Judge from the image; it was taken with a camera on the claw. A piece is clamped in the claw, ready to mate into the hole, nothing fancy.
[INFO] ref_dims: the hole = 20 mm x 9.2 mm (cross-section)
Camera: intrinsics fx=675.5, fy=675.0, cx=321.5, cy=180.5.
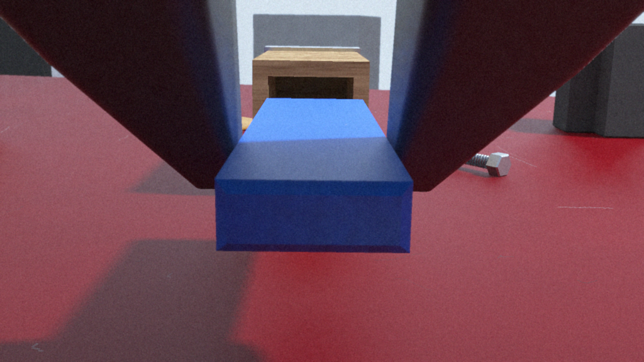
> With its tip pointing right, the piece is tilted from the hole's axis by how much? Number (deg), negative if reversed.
0
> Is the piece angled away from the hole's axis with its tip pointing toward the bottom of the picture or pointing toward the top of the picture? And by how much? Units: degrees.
0°
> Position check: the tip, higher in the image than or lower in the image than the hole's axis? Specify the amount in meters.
0.000 m
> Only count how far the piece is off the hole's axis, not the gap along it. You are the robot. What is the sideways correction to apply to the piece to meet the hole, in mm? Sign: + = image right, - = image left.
-1 mm
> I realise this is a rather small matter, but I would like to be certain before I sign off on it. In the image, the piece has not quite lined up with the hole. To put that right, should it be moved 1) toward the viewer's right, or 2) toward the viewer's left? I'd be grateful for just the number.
2
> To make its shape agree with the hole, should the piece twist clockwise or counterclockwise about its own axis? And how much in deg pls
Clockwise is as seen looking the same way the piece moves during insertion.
0°
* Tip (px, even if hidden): (314, 116)
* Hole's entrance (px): (310, 96)
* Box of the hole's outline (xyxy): [267, 76, 353, 116]
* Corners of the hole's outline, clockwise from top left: (267, 76), (353, 77), (352, 116), (268, 115)
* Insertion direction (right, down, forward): [-0.01, -0.23, 0.97]
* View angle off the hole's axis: 6°
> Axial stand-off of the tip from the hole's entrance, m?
Can't tell exactly when looking along the axis: roughly 0.029 to 0.046 m. A look from the side would settle it.
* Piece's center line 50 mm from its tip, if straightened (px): (313, 175)
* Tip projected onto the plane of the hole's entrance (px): (314, 96)
